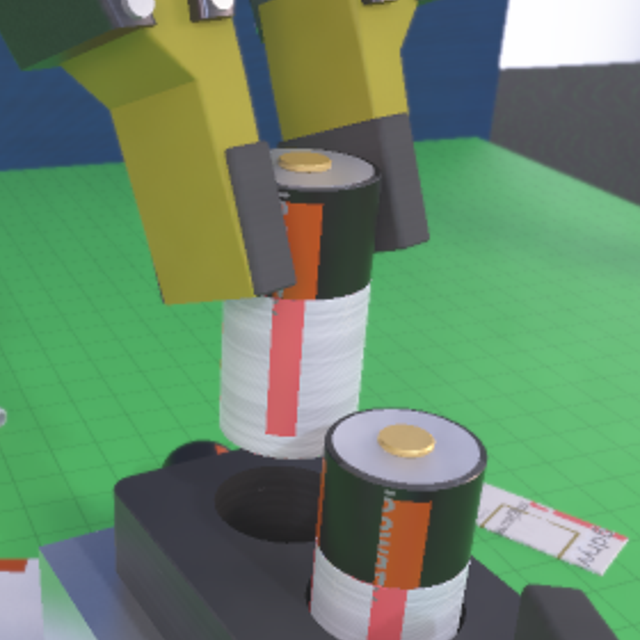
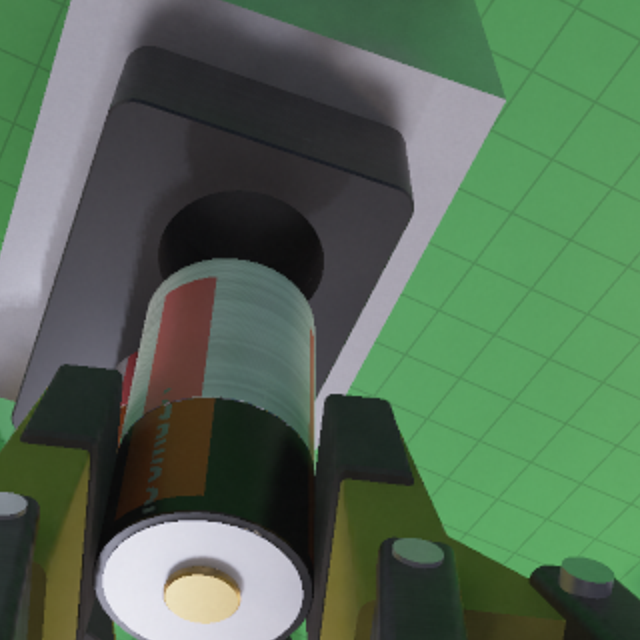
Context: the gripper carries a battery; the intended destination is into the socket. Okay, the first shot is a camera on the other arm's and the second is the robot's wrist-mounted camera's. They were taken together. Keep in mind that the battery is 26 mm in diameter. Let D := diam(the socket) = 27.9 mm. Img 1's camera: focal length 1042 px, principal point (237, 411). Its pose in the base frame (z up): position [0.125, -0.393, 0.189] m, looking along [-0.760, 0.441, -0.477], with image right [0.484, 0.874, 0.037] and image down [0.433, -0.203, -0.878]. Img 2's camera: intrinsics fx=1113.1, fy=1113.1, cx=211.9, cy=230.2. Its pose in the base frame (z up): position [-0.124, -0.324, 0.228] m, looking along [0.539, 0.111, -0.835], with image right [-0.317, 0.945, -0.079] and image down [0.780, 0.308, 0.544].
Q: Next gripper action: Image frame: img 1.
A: It's lined up and straight, so push it straight in.
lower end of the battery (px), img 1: (287, 425)
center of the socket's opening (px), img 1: (283, 502)
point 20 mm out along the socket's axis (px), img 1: (290, 414)
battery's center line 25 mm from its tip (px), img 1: (295, 304)
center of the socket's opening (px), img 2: (240, 261)
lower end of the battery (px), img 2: (230, 326)
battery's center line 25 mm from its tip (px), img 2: (218, 440)
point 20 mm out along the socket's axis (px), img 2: (233, 336)
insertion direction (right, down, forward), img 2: [0.08, -0.54, 0.84]
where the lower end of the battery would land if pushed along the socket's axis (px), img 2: (237, 261)
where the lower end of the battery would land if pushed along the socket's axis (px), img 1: (281, 503)
